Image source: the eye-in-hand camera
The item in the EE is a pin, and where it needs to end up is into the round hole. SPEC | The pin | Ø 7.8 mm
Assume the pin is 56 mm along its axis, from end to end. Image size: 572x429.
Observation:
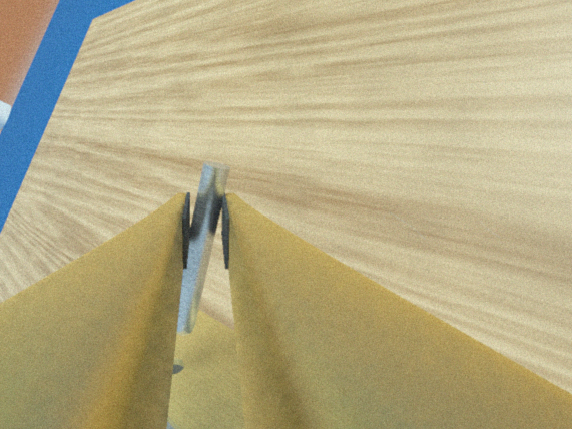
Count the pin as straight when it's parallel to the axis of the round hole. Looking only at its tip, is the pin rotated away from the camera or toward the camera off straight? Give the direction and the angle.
Away from the camera, 4°
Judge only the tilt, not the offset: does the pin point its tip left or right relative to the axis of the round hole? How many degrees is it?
left, 15°
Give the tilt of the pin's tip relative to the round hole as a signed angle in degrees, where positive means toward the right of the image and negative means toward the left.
-15°
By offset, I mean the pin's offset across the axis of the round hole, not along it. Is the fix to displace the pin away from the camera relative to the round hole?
Yes
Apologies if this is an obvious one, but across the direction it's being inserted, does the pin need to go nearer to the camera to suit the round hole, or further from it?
further
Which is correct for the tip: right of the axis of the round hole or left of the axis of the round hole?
right
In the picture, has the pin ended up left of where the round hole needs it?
No
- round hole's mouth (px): [172, 366]
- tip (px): [181, 332]
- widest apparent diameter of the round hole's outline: 24 px
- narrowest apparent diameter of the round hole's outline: 16 px
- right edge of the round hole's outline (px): [184, 364]
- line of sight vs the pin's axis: 54°
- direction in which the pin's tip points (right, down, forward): [-0.20, 0.94, 0.27]
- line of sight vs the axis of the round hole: 52°
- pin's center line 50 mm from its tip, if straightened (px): [166, 181]
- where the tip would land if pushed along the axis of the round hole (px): [184, 371]
